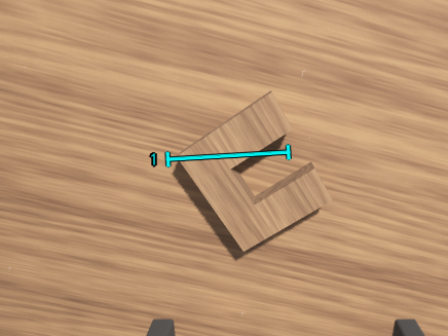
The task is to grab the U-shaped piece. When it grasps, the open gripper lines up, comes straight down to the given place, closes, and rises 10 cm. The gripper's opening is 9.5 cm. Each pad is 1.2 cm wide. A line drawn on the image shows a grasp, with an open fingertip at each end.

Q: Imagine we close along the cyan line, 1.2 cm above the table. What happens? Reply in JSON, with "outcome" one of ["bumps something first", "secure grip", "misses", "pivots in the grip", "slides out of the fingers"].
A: {"outcome": "secure grip"}
